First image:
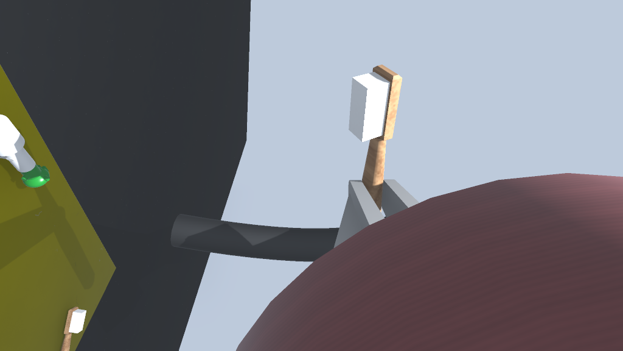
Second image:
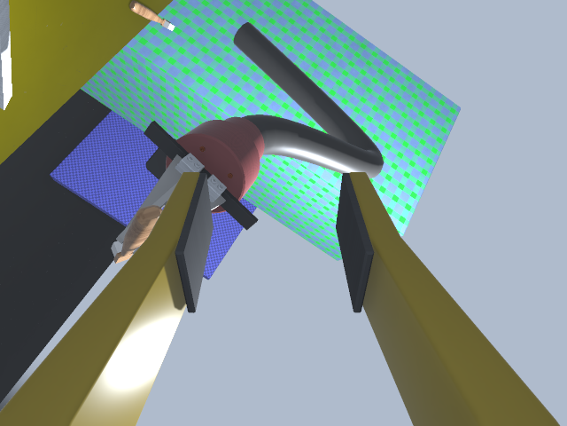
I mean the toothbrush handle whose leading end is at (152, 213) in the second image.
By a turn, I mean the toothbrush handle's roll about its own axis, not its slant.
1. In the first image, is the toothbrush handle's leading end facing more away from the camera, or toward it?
Away
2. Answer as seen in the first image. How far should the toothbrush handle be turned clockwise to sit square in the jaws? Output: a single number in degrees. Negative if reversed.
27
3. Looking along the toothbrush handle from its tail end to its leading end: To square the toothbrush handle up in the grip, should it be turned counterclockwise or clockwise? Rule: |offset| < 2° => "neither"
Clockwise
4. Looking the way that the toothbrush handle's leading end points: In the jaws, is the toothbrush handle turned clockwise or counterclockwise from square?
Counterclockwise
